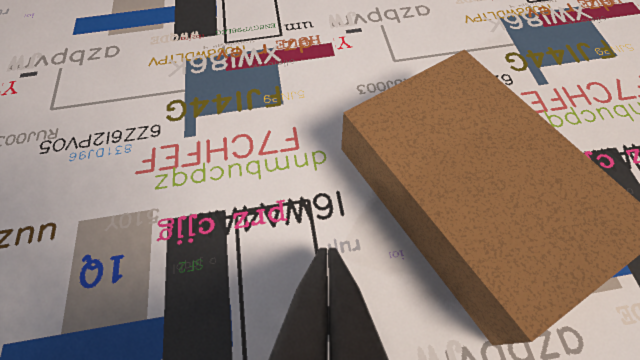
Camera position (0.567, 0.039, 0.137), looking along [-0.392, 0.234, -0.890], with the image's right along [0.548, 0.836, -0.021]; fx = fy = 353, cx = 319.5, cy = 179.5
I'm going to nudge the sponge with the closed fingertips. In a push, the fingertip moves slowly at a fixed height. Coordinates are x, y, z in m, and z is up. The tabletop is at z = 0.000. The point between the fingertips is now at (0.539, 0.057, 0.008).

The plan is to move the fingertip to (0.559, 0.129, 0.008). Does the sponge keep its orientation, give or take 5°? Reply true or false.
false
